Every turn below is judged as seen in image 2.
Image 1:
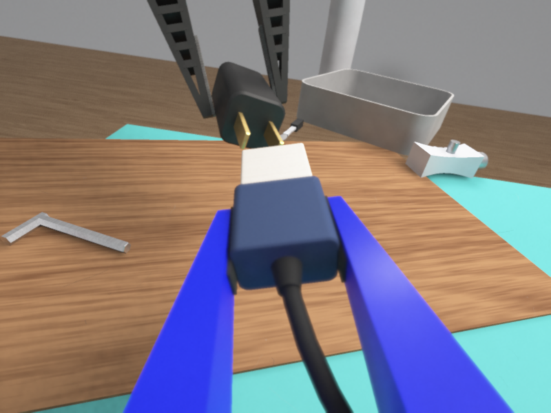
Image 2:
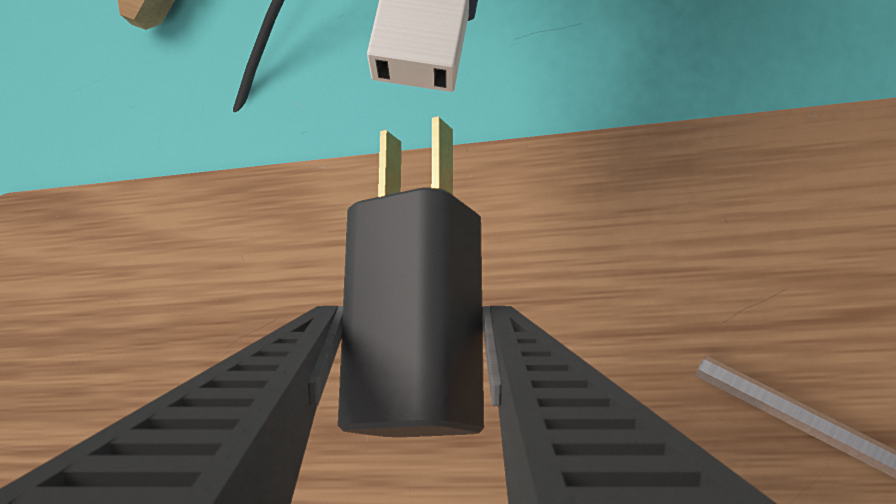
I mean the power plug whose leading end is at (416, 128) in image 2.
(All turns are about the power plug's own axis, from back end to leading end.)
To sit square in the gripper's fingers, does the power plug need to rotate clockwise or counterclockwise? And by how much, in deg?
Clockwise, 28 degrees

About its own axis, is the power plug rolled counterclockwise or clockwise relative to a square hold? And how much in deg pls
Counterclockwise, 28 degrees
